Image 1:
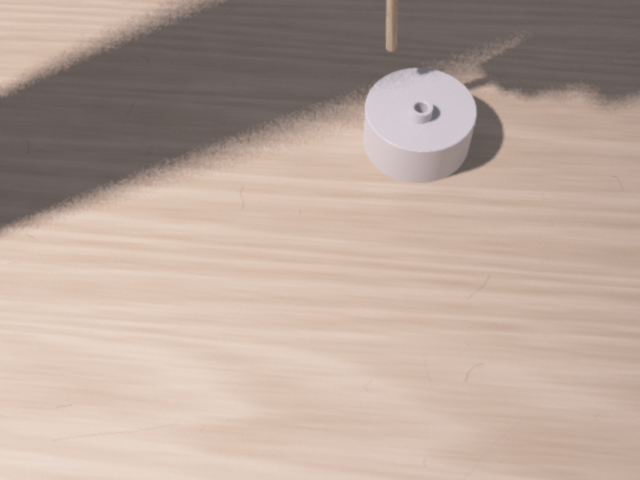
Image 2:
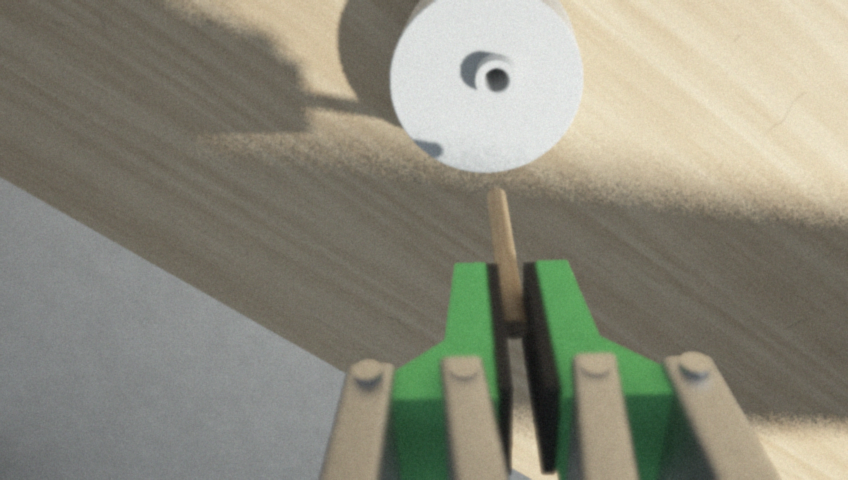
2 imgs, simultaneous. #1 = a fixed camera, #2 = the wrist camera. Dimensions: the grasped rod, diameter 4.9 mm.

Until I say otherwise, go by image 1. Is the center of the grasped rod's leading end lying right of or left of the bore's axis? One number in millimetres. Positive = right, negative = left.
-17.2
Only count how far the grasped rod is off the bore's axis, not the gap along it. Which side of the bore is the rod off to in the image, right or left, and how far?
Left, 17.2 mm
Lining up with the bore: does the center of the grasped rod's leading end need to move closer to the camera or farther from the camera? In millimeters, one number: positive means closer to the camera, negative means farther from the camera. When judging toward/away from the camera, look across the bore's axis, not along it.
18.8
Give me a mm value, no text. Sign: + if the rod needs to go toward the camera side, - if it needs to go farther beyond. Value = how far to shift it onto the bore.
18.8
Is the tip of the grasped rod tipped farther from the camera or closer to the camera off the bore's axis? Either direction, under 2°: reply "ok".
farther
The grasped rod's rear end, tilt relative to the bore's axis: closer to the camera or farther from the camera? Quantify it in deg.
closer, 4°
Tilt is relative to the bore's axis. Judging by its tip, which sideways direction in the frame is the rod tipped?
Right
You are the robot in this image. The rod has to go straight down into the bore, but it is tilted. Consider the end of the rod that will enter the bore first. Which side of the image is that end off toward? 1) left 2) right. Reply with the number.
2
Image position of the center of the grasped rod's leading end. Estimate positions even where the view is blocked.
(391, 47)
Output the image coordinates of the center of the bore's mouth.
(421, 106)
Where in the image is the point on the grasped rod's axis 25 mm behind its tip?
(392, 6)
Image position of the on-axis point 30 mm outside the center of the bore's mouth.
(428, 59)
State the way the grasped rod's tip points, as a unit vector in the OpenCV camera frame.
[0.08, 0.47, 0.88]
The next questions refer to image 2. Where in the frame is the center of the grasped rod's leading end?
(496, 196)
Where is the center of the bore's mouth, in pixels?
(496, 80)
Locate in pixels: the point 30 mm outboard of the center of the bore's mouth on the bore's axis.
(493, 125)
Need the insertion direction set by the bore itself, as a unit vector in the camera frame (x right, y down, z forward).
[0.11, -0.54, 0.84]
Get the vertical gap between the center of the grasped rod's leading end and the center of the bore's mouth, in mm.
17.2 mm
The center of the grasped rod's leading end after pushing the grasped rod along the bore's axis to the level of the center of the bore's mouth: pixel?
(497, 167)
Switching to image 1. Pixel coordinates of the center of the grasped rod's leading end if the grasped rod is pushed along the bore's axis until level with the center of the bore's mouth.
(388, 74)
